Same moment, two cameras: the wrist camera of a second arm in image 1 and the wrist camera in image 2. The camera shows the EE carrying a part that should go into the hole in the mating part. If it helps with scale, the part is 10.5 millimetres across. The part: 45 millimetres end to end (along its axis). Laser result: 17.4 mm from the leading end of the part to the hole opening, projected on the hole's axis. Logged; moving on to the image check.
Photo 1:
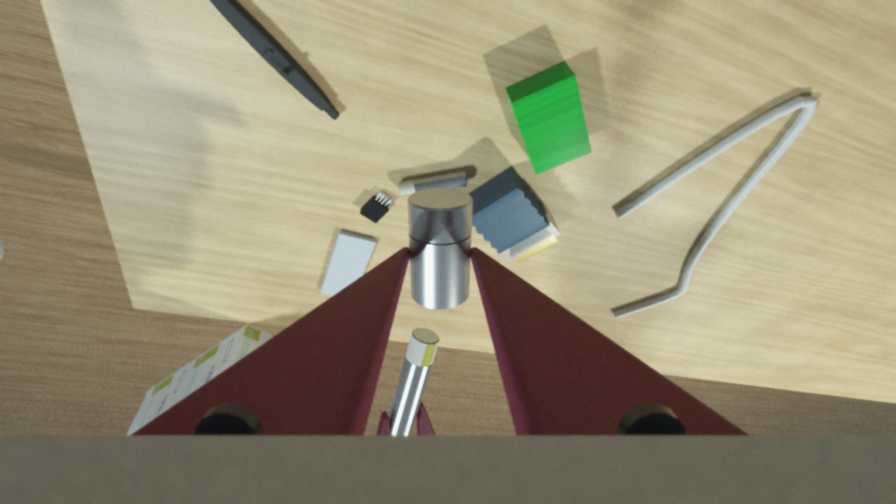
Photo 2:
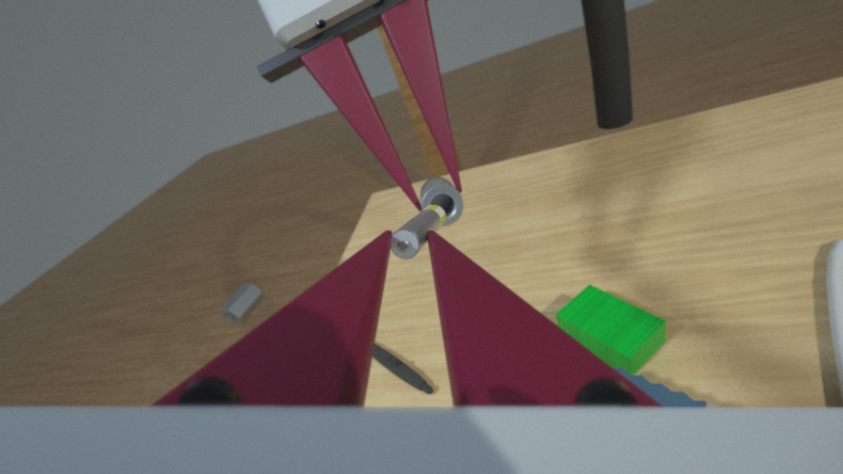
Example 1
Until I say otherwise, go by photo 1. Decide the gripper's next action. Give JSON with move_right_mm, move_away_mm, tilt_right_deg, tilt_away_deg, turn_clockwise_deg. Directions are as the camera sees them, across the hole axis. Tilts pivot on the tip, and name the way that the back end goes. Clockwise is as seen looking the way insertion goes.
{"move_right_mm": 5.2, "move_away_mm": 0.9, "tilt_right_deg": 15, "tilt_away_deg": 7, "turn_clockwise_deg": 0}
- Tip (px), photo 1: (426, 335)
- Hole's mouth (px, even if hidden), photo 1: (440, 293)
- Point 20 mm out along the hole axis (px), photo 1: (440, 338)
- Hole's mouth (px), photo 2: (442, 206)
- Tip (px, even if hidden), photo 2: (434, 216)
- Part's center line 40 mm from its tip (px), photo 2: (407, 241)
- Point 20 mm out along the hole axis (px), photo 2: (446, 214)
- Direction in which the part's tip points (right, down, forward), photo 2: [0.27, -0.26, 0.93]
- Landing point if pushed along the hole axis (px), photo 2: (432, 208)
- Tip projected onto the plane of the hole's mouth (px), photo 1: (425, 294)
